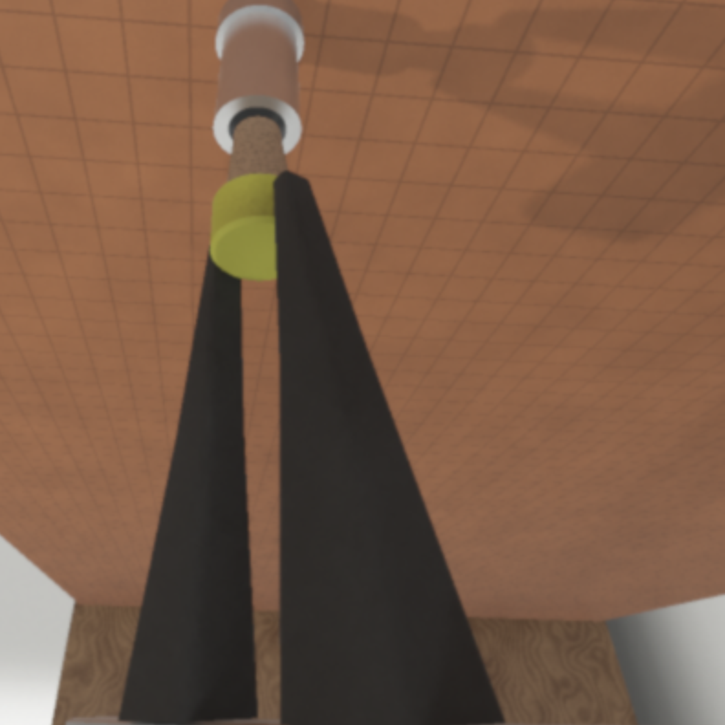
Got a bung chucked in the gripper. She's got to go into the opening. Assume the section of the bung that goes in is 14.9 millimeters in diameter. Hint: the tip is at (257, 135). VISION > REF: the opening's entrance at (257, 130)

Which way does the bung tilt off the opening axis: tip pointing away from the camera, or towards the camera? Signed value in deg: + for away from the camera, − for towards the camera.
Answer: 3
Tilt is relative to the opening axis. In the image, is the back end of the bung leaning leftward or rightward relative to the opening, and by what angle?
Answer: Rightward, 2°
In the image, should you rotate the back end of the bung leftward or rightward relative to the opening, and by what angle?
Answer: Leftward, 2°
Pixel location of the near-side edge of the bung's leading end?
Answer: (257, 116)
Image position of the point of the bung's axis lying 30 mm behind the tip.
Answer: (259, 223)
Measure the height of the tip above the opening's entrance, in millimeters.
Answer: 2.1 mm
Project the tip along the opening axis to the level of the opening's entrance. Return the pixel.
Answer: (257, 130)
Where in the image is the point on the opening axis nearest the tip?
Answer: (257, 135)
